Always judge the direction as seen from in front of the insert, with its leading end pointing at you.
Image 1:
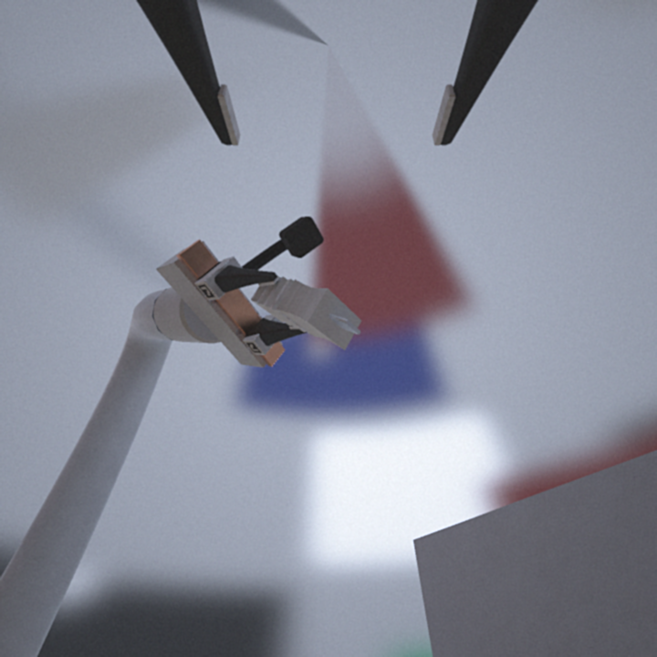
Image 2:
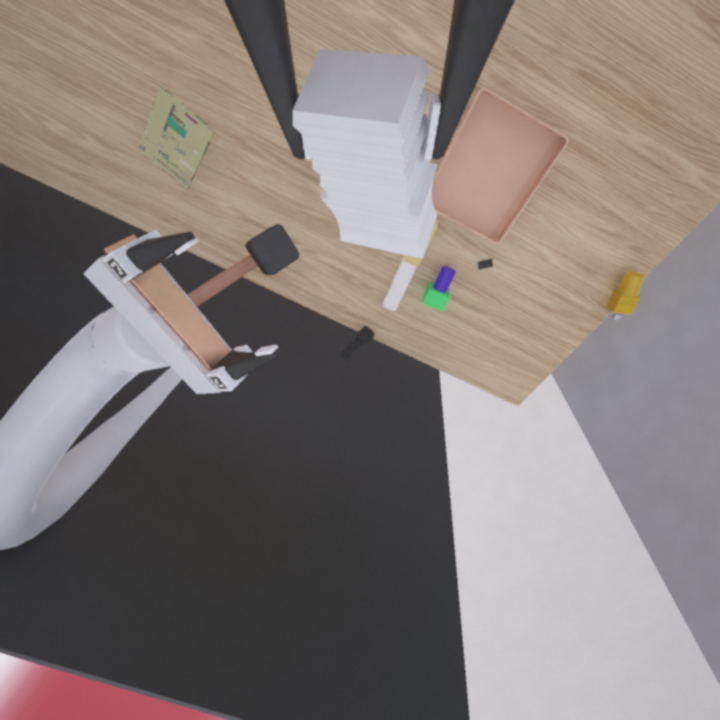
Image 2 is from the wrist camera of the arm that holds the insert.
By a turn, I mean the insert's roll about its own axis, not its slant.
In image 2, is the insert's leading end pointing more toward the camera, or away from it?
Away
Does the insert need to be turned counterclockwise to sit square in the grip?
No
